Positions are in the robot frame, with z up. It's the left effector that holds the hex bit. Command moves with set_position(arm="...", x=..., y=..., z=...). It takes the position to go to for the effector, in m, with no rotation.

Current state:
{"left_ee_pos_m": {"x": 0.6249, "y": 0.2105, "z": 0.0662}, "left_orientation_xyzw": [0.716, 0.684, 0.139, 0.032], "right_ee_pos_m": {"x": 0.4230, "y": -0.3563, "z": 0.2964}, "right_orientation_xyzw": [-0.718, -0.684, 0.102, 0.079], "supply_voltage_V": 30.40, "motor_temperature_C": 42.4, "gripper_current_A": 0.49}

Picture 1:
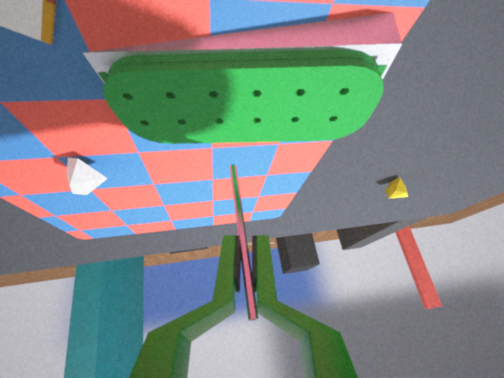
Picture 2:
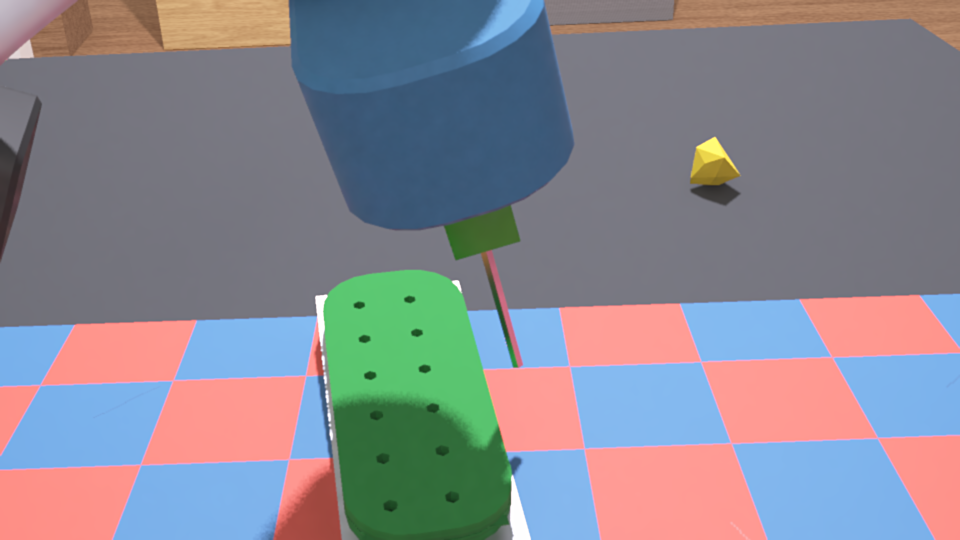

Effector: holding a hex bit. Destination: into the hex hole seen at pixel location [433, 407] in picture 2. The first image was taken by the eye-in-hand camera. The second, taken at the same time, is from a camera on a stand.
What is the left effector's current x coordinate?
0.6249
